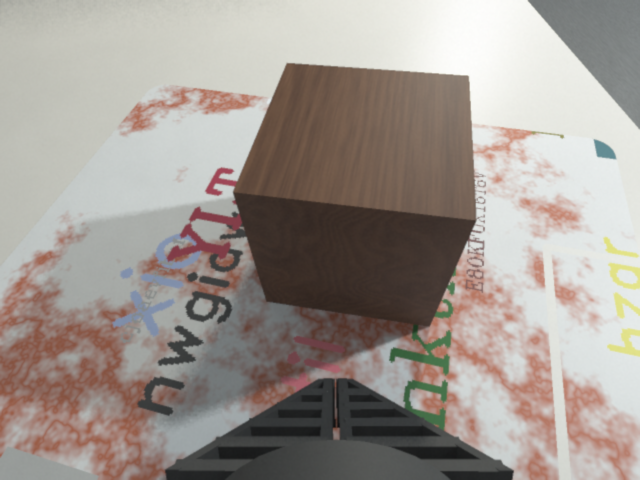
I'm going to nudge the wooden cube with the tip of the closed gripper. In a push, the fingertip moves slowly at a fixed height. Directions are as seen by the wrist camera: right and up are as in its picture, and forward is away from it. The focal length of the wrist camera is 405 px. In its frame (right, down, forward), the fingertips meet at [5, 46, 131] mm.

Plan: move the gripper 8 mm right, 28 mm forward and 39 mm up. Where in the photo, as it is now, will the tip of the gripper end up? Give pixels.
[352, 259]

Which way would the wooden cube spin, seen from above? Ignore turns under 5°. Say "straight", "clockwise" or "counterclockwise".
straight
